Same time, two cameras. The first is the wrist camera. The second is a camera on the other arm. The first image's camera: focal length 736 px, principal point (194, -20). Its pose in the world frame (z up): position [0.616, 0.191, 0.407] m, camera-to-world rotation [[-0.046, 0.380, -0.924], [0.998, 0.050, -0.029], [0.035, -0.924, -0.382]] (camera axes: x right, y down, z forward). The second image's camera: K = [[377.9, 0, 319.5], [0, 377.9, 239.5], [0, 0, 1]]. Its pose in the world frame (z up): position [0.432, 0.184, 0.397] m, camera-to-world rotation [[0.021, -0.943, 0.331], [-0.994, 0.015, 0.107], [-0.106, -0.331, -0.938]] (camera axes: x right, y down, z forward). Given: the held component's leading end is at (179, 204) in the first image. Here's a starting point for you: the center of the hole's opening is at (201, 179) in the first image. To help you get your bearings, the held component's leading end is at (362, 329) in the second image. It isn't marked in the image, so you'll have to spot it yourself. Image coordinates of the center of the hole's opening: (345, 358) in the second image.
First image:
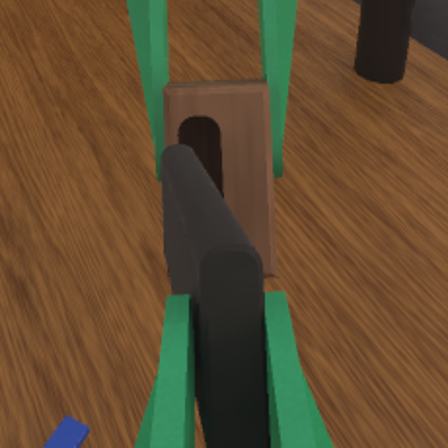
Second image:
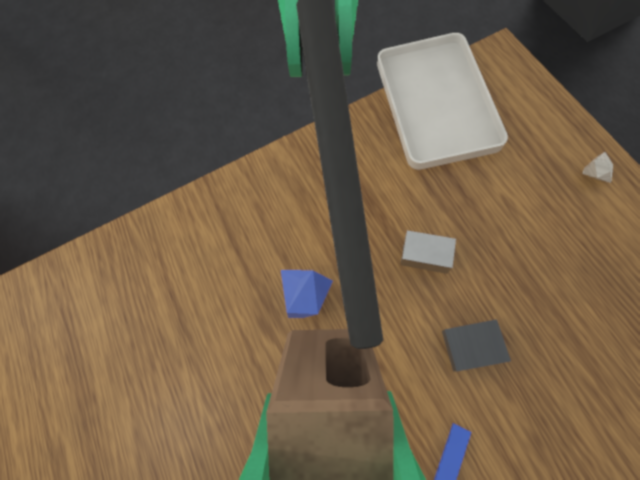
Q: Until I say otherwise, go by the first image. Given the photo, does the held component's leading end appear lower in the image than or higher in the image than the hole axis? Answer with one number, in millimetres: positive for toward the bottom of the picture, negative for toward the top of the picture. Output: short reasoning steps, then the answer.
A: Tip at (179, 204), hole at (201, 179)
Gap along the axis ≈ 7.8 mm
Pushed straight in, it lands at (180, 198)
Its miss has a component of 19.1 px toward the bottom of the picture
Scale that way ≈ 3.41 px/mm
Offset = 19.1 / 3.41 = 5.6 mm
=> +5.6

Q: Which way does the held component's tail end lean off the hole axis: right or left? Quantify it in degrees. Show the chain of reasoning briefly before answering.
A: Tip at (179, 204)
50 mm back along its center line: (199, 259)
If it were straight, that would be at (168, 261)
The difference has a component of 30.6 px right
At about 4.56 px/mm, that's 30.6 / 4.56 = 6.7 mm
Its tail end leans asin(6.7 / 50) = 8° that way, so its tip points left
=> 8° right

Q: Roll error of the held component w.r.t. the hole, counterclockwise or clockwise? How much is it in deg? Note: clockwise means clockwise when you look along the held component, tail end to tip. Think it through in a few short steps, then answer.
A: Across its tip, its midline runs from (165, 205) to (193, 203)
Matched to the hole, that would run from (165, 205) to (193, 203)
So it's rolled about 0°
=> 0°

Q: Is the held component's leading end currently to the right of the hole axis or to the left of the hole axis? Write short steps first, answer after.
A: Tip at (179, 204), hole at (201, 179)
Gap along the axis ≈ 7.8 mm
Pushed straight in, it lands at (180, 198)
Its miss has a component of 20.4 px left
Scale that way ≈ 3.36 px/mm
Offset = 20.4 / 3.36 = 6.1 mm
=> Left
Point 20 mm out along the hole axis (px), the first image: (199, 194)
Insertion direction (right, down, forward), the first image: [0.03, 0.06, 1.00]
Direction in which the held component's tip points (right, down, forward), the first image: [-0.11, 0.06, 0.99]
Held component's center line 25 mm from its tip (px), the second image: (351, 256)
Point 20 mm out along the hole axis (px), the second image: (344, 298)
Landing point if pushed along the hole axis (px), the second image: (363, 351)

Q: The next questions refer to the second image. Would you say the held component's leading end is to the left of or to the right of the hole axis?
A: Right

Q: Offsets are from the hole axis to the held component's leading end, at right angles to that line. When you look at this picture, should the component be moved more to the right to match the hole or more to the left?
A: left

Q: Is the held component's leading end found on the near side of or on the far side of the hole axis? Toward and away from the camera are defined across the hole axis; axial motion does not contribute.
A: Far side

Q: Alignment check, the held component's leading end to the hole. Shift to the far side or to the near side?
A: Near side
